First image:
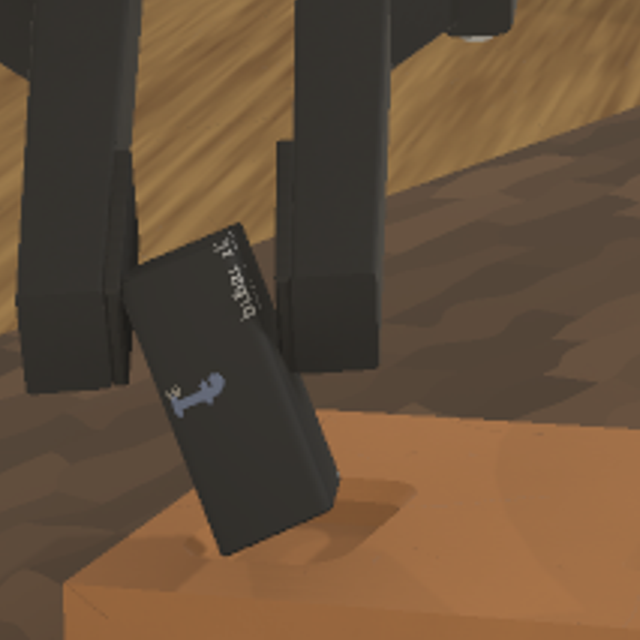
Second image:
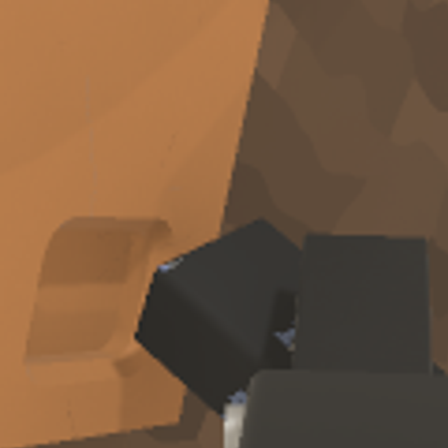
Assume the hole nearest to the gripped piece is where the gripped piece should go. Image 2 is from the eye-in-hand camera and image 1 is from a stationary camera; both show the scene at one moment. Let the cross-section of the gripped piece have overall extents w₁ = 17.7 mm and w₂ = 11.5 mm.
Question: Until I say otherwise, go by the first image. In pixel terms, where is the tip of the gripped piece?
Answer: [283, 518]

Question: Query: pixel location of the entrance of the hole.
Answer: [303, 517]

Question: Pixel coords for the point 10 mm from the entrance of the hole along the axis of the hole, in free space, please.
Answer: [300, 421]

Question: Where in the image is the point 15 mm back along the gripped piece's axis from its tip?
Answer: [227, 374]

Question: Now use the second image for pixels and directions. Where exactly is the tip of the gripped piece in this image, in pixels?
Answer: [199, 277]

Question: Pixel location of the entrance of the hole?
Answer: [102, 300]

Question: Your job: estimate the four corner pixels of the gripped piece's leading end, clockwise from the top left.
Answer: [153, 266], [266, 213], [240, 288], [130, 343]

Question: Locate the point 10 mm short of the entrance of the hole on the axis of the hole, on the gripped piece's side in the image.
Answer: [181, 326]

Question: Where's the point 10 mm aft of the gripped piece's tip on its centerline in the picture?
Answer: [263, 333]

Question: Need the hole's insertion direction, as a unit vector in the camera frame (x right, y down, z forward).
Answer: [-0.87, -0.30, 0.38]

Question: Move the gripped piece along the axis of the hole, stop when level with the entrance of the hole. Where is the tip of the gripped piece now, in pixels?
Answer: [167, 267]

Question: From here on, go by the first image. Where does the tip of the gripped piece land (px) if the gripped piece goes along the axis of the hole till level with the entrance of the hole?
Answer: [284, 560]

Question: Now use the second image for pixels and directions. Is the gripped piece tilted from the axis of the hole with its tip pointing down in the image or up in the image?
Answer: Up

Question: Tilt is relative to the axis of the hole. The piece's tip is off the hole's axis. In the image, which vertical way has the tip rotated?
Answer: Up

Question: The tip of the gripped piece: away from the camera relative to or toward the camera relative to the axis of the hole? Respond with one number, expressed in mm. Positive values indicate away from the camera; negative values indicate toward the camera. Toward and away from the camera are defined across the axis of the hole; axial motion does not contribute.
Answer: 10.5

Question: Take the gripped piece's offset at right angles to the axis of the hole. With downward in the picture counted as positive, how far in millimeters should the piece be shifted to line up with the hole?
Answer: +5.5 mm

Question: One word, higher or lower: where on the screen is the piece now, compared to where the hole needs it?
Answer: higher

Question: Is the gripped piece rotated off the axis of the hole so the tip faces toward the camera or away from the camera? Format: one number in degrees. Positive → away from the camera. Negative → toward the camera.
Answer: -3.4

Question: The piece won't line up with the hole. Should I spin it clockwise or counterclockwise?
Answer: Spin it 24.1° clockwise.

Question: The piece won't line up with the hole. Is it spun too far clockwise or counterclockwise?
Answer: It's spun 24.1° too far counterclockwise.

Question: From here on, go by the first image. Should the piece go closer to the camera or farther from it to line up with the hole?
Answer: Farther

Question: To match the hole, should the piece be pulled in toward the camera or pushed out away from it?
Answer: Pushed out

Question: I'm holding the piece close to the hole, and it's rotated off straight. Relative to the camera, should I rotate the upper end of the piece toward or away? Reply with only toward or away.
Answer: toward
